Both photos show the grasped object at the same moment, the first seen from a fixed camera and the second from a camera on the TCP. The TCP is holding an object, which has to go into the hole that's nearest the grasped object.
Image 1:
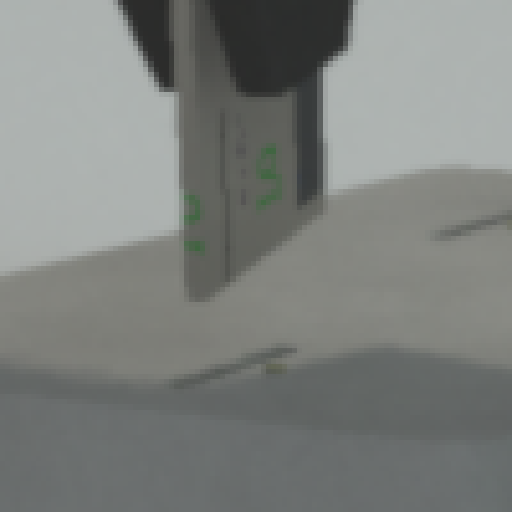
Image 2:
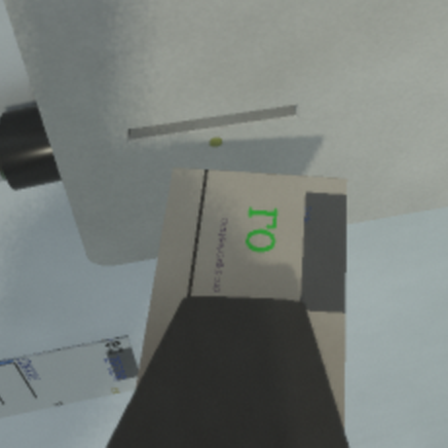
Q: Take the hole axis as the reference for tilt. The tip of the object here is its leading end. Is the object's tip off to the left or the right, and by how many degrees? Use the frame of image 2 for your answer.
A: The right, 14.6°
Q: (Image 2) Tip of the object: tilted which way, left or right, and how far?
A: 14.6° to the right
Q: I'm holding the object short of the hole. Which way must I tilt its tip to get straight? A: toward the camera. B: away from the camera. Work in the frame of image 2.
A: B
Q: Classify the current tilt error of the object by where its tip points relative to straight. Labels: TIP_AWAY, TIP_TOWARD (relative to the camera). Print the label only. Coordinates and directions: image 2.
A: TIP_TOWARD
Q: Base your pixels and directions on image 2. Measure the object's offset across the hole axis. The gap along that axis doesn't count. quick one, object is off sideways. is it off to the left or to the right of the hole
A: to the right
